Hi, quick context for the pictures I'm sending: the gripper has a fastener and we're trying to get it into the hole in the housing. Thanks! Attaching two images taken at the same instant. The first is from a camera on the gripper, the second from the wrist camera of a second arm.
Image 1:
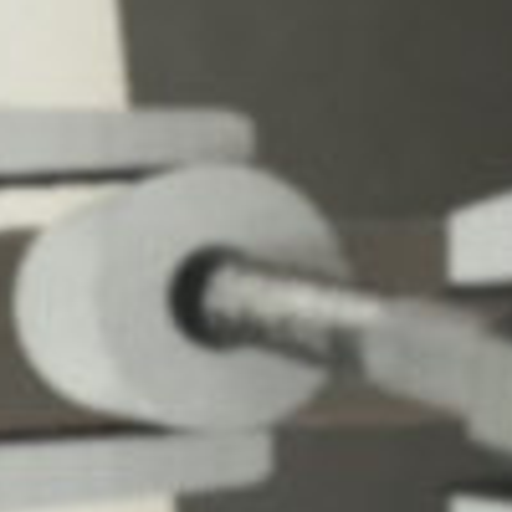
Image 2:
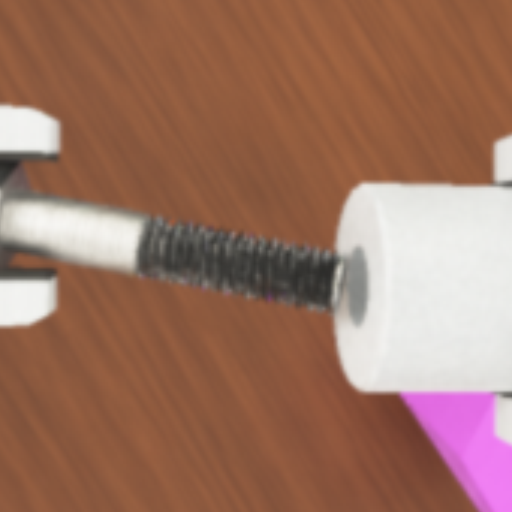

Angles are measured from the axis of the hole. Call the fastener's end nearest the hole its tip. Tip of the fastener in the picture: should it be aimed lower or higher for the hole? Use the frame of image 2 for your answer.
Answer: higher

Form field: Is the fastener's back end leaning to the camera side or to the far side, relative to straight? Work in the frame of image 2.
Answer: The back end leans 19° to the far side.

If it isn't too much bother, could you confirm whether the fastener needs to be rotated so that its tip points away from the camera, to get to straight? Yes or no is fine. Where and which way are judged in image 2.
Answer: Yes

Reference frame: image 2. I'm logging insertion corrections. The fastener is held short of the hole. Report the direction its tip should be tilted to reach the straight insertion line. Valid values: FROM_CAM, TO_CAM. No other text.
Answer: FROM_CAM

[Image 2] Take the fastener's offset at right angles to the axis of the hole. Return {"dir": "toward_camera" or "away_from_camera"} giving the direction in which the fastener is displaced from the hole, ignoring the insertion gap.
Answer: {"dir": "away_from_camera"}

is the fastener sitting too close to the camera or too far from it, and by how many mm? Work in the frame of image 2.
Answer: too far from the camera, 1.2 mm

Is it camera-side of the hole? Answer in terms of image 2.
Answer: No.
